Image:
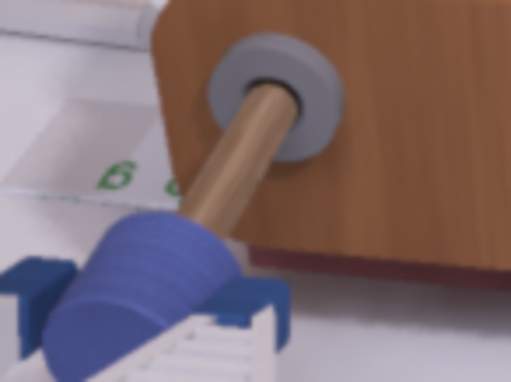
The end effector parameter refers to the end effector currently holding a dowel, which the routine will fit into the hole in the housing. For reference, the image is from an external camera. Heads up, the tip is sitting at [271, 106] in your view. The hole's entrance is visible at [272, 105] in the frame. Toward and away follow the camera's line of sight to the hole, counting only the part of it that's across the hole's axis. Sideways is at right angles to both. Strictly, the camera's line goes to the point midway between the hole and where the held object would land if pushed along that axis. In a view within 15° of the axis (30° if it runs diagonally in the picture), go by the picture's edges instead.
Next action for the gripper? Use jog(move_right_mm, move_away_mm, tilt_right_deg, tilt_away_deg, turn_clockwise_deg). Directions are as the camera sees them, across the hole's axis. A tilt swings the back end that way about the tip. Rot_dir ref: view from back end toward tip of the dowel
jog(0.0, -0.1, 0, 0, 0)
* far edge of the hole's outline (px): [261, 124]
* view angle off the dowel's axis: 39°
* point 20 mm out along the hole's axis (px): [221, 190]
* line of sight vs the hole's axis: 39°
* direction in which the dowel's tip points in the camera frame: [0.21, -0.48, 0.85]
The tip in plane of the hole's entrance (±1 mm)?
yes
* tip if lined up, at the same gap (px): [272, 106]
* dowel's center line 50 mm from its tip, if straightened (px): [130, 344]
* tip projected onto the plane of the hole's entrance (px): [272, 106]
